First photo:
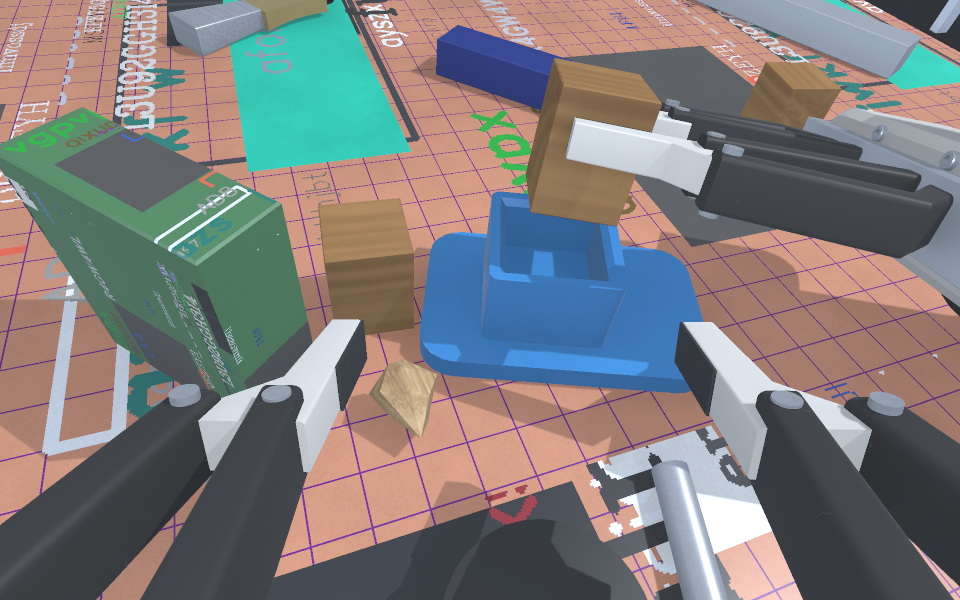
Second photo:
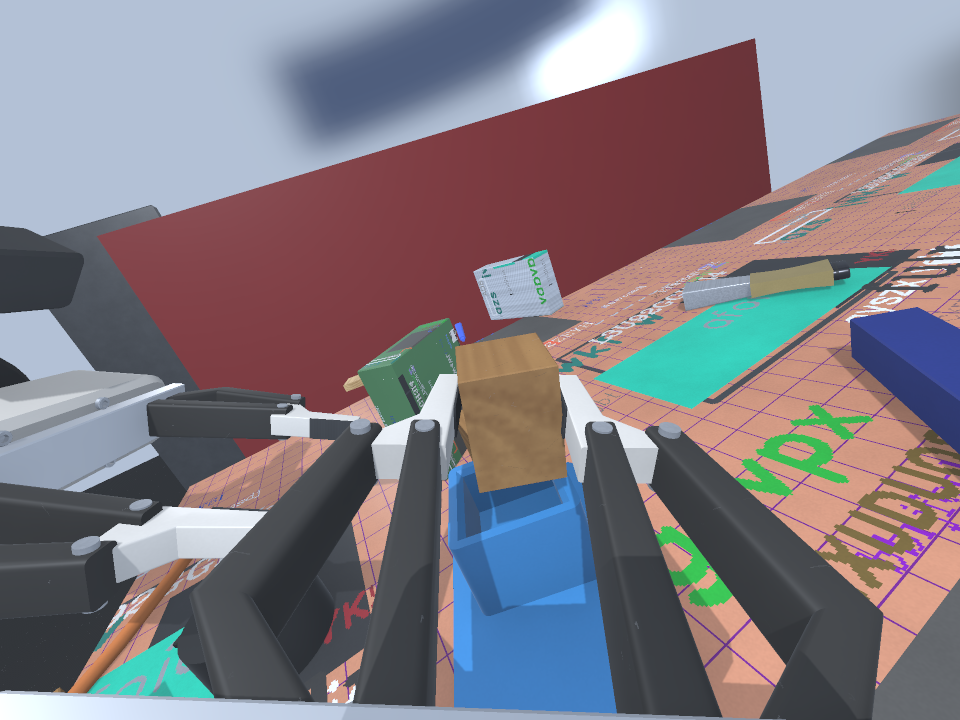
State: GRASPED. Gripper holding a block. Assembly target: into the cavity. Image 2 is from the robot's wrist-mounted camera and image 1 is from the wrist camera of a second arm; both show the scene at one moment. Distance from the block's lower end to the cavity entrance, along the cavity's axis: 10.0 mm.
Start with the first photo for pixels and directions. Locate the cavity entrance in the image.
[555, 237]

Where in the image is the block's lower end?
[568, 199]

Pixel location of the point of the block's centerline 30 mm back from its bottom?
[597, 105]

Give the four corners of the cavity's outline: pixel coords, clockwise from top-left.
[506, 201], [599, 209], [610, 277], [506, 268]

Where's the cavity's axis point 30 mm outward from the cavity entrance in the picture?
[576, 157]

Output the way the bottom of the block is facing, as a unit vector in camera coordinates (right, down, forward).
[-0.17, 0.78, 0.60]

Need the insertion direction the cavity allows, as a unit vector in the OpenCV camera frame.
[-0.09, 0.66, 0.75]

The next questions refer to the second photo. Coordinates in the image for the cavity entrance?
[505, 484]

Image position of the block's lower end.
[515, 458]

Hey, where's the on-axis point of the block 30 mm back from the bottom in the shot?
[504, 377]

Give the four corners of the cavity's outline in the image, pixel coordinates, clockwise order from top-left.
[461, 472], [538, 444], [561, 498], [463, 533]

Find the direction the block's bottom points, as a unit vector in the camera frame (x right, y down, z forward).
[0.15, 0.91, 0.40]

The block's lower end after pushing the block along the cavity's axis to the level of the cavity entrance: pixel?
[525, 482]

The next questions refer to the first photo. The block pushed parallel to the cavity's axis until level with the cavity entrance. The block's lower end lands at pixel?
[562, 223]

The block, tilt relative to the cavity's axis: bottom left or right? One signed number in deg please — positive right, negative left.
-2

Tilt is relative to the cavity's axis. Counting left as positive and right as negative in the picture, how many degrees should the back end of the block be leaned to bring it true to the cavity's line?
2°

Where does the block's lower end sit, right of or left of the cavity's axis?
right

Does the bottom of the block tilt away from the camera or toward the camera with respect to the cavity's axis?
toward

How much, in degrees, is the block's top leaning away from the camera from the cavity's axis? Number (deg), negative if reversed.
12

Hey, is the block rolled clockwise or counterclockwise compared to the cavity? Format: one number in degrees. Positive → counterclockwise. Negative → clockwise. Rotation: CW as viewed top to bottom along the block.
0

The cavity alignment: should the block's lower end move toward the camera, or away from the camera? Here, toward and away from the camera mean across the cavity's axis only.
toward

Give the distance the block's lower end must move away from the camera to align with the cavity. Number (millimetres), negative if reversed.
-7.3

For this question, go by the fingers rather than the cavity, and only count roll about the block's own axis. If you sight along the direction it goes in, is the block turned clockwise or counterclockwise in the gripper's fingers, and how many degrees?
Counterclockwise, 7 degrees
